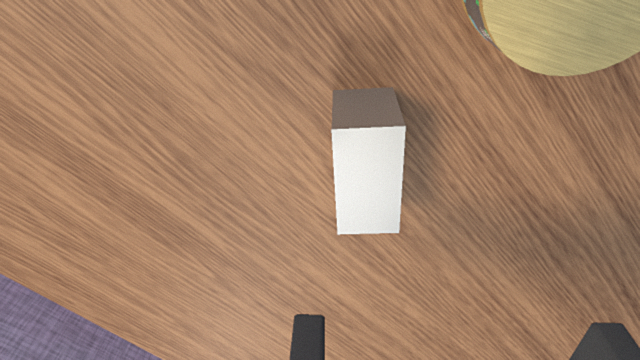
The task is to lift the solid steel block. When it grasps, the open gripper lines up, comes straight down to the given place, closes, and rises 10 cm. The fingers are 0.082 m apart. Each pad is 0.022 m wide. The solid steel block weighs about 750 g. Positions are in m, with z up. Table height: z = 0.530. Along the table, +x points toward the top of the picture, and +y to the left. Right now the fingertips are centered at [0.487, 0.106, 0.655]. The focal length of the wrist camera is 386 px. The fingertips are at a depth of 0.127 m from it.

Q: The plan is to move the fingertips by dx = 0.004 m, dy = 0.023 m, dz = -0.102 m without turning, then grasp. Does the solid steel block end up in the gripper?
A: Yes

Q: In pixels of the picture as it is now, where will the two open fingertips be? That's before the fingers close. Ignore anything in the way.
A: [288, 163] and [439, 165]
